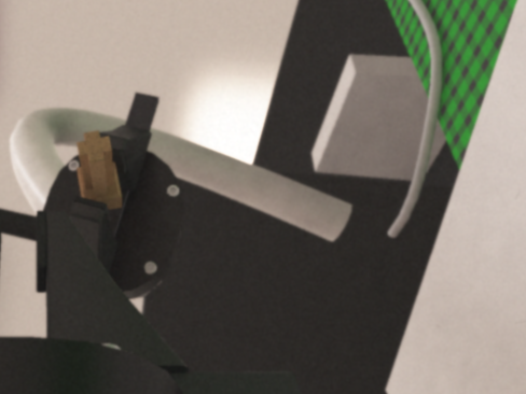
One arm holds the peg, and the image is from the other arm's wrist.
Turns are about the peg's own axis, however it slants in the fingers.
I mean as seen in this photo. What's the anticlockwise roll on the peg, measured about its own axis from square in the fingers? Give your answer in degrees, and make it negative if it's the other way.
+27
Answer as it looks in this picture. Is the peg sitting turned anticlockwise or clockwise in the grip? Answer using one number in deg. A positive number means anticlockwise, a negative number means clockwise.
+27
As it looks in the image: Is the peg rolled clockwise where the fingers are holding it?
no
